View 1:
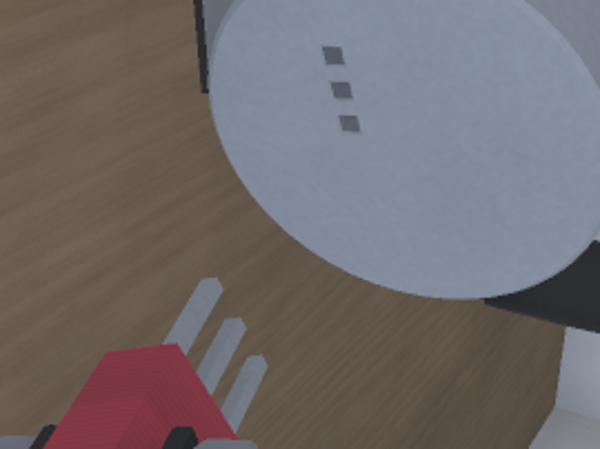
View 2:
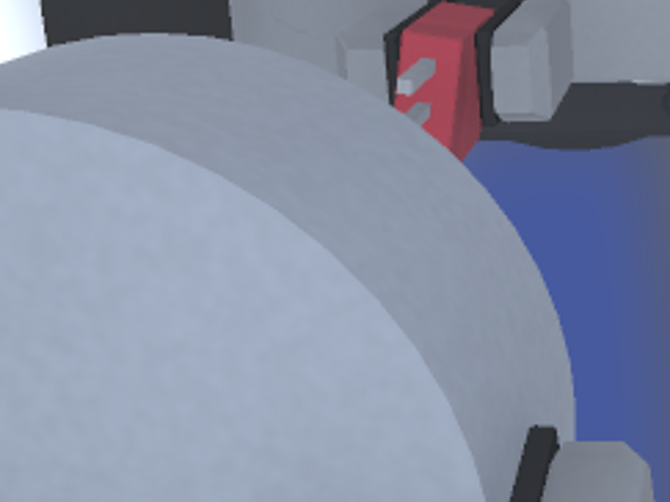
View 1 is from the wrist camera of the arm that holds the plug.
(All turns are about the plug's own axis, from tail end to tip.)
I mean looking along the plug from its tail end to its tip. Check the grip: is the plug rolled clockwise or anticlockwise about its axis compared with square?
anticlockwise
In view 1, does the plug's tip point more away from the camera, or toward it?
away
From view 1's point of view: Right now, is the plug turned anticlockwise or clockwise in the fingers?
anticlockwise
